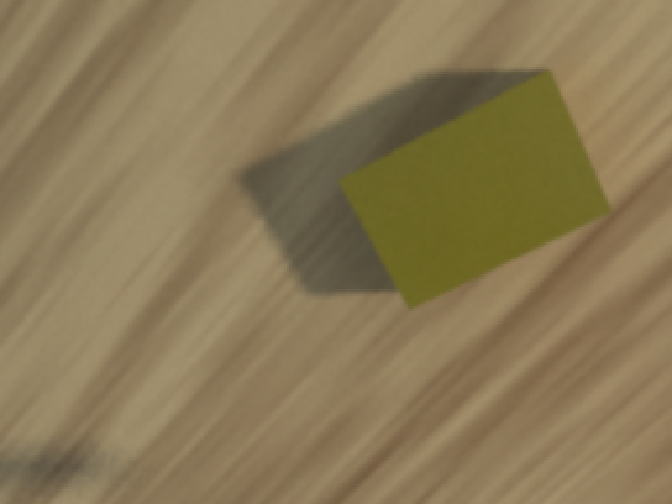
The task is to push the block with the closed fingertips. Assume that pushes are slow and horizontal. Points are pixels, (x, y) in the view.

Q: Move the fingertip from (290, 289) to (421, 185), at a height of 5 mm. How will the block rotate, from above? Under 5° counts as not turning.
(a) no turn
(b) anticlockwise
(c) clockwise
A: c
